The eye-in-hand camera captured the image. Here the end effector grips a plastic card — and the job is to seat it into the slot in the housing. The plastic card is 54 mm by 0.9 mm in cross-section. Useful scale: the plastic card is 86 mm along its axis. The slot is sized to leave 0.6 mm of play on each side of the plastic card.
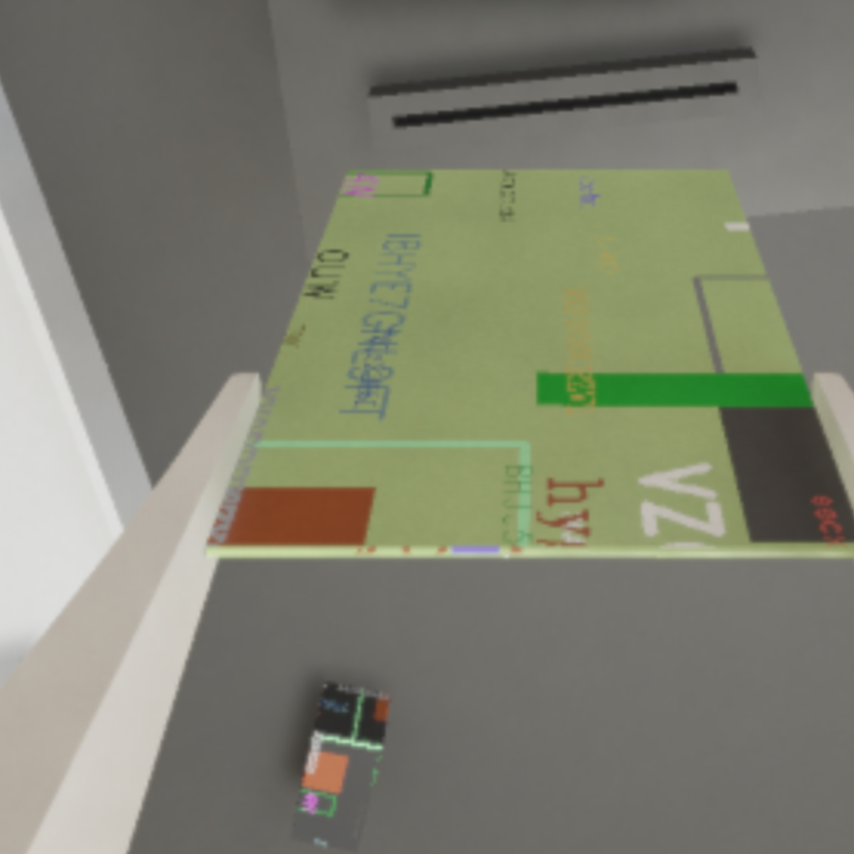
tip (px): [538, 172]
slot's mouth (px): [564, 104]
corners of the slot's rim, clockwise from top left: [393, 116], [735, 81], [736, 93], [395, 128]
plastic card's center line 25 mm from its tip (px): [537, 244]
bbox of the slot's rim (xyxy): [393, 81, 736, 128]
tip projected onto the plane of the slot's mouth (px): [537, 119]

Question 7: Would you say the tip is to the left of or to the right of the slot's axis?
left

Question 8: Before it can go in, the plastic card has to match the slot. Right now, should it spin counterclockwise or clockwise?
counterclockwise

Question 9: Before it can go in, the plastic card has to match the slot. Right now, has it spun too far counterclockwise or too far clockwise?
clockwise

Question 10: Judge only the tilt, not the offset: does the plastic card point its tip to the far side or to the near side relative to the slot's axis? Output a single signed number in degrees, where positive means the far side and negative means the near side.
0

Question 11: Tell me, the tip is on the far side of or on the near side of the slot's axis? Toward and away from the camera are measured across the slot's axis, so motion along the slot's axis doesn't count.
far side

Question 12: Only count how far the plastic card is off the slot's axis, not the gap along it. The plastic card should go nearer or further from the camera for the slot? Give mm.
Nearer, 2.2 mm.
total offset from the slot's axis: 4.8 mm
